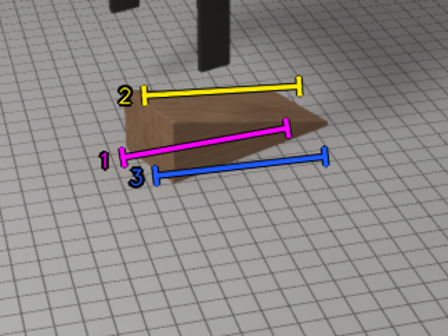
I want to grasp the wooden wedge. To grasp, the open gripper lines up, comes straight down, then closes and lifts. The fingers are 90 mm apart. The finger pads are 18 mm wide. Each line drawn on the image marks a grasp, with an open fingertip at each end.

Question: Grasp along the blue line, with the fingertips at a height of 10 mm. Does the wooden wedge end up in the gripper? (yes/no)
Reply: no
